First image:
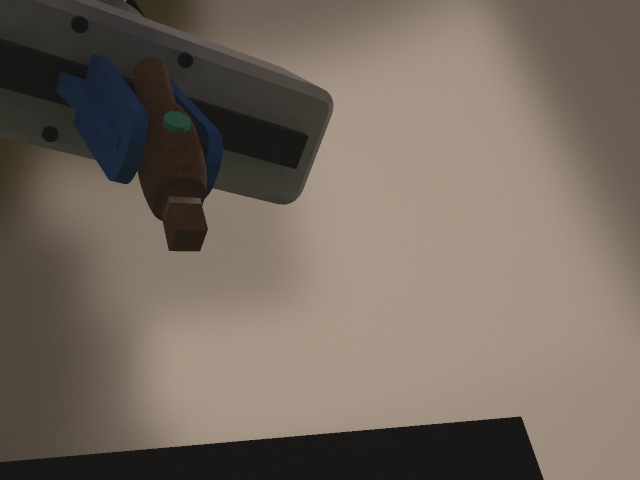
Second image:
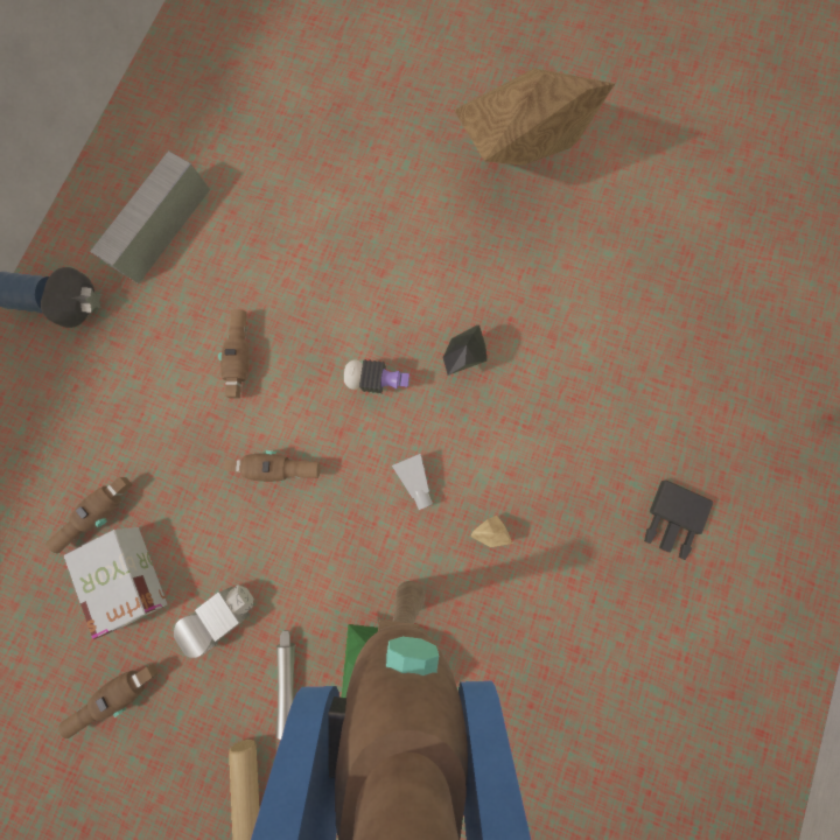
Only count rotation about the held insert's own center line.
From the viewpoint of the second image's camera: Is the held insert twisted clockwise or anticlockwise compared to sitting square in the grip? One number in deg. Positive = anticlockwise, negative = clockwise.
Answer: -10

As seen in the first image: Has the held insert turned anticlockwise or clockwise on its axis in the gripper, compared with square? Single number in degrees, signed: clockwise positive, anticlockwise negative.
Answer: -10

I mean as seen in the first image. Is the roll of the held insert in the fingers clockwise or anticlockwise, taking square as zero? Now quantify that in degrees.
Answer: 10° anticlockwise

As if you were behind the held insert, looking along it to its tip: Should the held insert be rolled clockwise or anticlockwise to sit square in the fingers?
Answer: anticlockwise

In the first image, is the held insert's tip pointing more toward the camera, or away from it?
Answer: toward
